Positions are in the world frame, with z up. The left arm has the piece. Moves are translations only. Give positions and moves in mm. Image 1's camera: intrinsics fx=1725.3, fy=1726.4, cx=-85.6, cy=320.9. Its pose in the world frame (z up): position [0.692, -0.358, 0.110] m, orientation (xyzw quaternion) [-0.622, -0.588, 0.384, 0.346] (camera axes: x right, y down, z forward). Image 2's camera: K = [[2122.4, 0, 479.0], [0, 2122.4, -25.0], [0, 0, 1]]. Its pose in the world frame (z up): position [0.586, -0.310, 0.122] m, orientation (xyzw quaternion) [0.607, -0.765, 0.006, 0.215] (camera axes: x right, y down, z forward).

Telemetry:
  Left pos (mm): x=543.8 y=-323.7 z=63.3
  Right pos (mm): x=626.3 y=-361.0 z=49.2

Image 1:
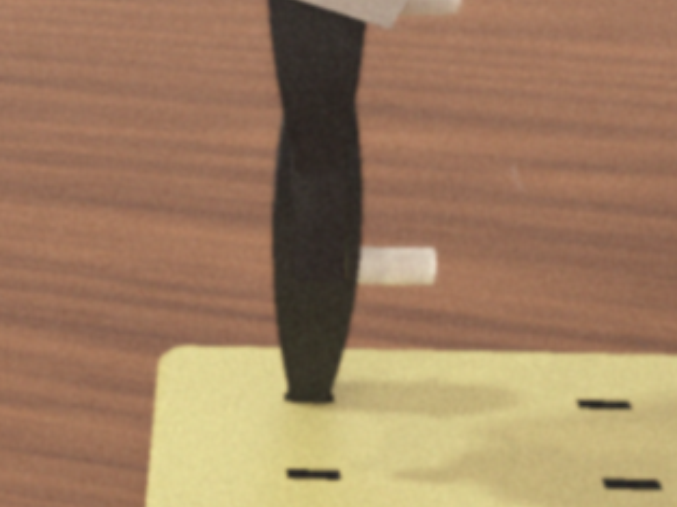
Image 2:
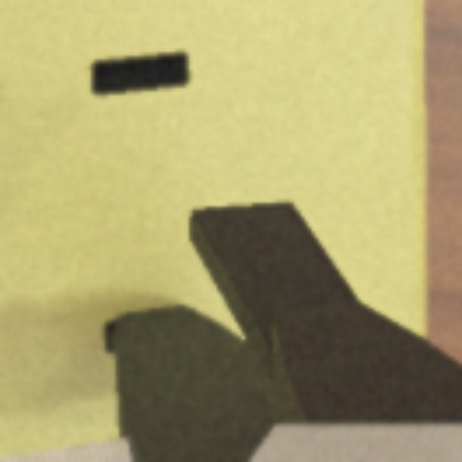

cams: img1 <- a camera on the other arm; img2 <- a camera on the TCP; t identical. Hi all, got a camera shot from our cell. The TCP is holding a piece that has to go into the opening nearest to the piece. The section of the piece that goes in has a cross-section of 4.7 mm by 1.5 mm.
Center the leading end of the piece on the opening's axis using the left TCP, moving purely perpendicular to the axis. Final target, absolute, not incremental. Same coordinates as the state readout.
x=543.9 y=-323.5 z=63.3
